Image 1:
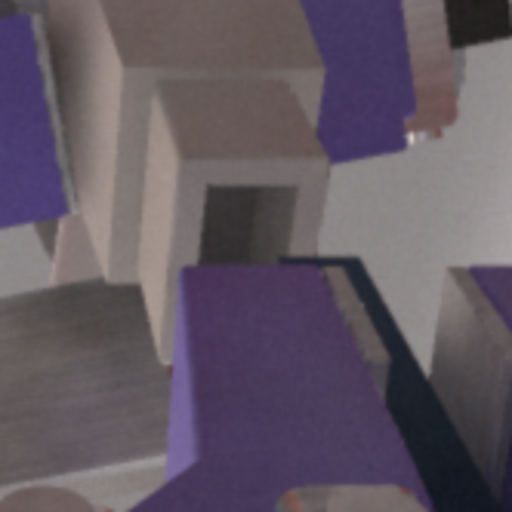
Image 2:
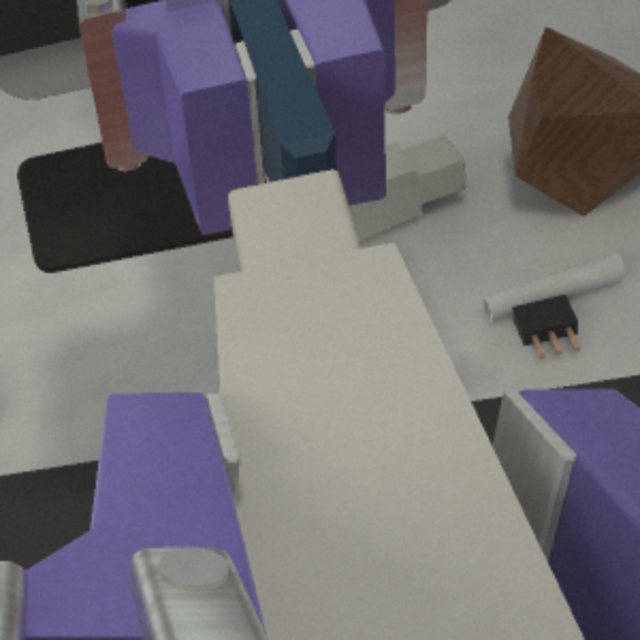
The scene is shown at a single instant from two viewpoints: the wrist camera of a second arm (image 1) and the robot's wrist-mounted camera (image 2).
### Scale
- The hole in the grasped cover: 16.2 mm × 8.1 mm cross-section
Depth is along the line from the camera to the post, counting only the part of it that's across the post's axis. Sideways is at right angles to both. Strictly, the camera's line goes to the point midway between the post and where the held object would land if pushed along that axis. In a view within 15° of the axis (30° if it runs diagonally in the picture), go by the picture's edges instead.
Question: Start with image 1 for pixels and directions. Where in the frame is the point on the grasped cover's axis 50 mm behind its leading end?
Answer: (169, 62)
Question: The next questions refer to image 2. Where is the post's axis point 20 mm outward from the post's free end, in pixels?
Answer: (343, 278)
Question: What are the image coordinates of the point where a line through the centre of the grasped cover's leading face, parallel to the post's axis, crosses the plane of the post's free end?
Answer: (279, 221)
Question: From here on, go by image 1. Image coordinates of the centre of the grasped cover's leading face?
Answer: (242, 266)
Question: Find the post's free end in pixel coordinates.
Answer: (305, 329)
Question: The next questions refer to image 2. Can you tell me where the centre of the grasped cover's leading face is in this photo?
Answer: (288, 250)
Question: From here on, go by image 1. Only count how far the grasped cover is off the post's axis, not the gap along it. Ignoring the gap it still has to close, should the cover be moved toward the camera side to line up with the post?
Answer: No
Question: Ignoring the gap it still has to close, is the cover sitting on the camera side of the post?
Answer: Yes
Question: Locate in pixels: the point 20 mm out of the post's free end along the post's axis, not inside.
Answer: (267, 240)
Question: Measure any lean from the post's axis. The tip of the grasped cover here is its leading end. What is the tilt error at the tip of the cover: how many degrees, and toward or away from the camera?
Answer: 6° away from the camera
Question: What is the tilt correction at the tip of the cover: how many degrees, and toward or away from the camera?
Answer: 6° toward the camera
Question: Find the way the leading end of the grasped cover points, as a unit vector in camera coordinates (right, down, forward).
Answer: [0.03, 0.54, -0.84]
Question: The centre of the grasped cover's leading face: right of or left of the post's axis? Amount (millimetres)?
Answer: left, 3.0 mm
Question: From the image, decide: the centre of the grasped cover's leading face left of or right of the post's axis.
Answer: left
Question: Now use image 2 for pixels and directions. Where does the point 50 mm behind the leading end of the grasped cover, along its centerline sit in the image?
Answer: (359, 558)
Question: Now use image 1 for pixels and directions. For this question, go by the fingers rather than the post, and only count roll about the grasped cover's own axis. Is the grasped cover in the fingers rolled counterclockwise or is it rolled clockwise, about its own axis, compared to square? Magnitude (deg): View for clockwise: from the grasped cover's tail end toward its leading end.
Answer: counterclockwise, 13 deg
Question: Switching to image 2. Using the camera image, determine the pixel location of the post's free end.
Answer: (313, 196)
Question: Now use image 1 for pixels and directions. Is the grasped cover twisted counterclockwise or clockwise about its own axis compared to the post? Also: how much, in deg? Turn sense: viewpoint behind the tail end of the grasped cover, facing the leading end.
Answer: counterclockwise, 1 deg
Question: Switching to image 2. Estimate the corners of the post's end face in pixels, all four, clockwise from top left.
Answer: (295, 157), (325, 151), (329, 233), (301, 238)
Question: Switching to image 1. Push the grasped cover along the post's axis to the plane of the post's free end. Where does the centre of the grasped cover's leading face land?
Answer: (255, 301)
